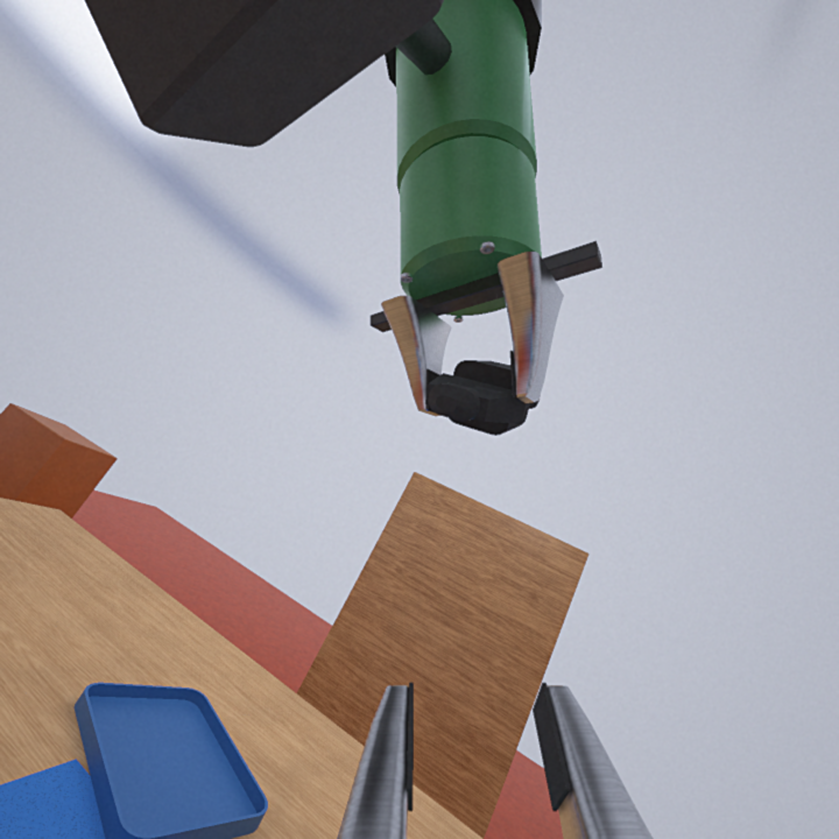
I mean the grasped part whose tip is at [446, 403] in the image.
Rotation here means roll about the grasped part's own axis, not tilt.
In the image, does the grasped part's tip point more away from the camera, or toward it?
toward
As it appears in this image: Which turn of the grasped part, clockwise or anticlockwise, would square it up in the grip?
anticlockwise
